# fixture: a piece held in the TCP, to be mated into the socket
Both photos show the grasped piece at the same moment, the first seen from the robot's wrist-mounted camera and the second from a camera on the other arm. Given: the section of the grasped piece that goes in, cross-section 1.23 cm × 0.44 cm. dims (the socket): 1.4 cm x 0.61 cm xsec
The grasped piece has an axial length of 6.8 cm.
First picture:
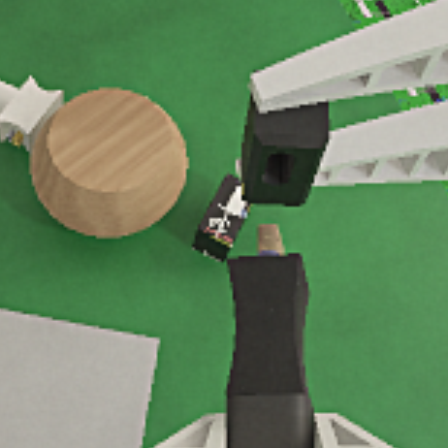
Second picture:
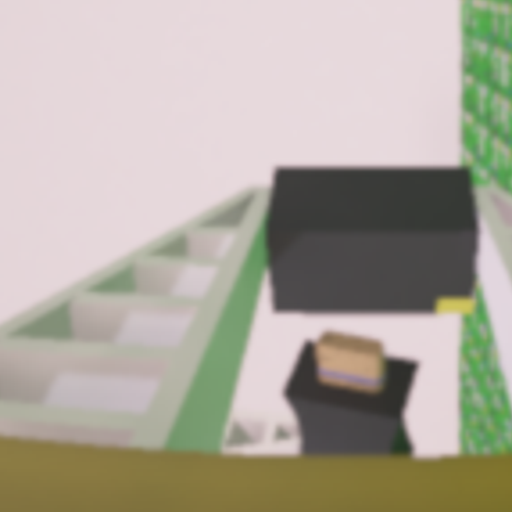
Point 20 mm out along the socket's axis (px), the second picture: [350, 364]
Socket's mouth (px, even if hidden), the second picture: [348, 282]
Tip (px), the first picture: [270, 235]
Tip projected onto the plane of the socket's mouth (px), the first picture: [269, 169]
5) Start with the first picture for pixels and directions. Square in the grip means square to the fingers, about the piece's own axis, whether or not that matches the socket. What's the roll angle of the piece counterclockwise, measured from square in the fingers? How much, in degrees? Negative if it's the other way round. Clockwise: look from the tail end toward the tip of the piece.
+7
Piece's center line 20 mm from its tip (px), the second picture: [352, 413]
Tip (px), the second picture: [351, 342]
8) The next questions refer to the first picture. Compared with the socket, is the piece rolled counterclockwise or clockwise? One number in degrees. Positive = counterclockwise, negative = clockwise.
+14
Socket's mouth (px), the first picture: [278, 169]
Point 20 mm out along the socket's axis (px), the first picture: [280, 250]
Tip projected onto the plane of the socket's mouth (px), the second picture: [349, 274]
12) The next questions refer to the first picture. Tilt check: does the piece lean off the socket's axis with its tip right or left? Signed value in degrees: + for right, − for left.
0
